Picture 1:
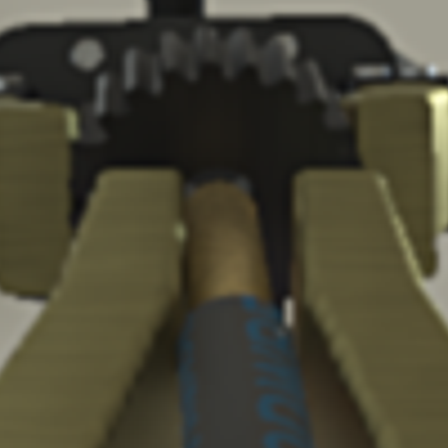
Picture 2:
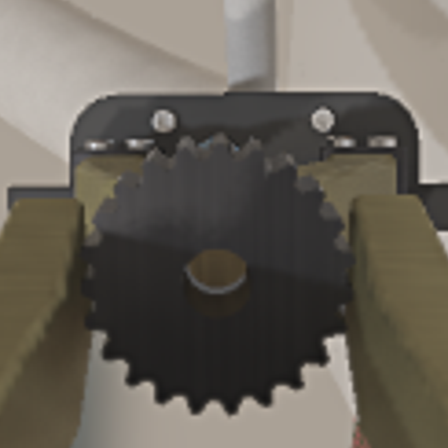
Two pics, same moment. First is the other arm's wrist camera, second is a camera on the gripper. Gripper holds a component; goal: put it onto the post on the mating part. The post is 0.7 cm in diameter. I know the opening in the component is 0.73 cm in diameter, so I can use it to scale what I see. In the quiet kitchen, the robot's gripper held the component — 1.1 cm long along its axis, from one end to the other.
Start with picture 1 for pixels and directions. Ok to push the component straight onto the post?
Yes. It's lined up and straight, so guide it straight on.
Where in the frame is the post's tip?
[218, 216]
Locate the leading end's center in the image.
[217, 203]
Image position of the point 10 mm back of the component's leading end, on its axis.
[212, 163]
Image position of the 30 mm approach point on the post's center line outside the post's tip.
[204, 104]
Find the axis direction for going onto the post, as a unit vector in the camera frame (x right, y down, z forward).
[0.06, 0.40, -0.91]
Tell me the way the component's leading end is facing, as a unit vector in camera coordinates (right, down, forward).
[0.06, 0.40, -0.91]
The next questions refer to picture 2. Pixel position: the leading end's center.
[217, 262]
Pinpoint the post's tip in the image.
[217, 258]
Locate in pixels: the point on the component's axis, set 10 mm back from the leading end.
[217, 281]
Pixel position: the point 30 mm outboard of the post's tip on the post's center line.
[217, 324]
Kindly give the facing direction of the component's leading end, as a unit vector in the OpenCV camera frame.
[0.02, -0.16, 0.99]
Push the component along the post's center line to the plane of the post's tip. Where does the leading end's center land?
[216, 257]
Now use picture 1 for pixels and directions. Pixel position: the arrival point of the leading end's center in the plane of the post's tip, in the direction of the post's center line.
[219, 215]
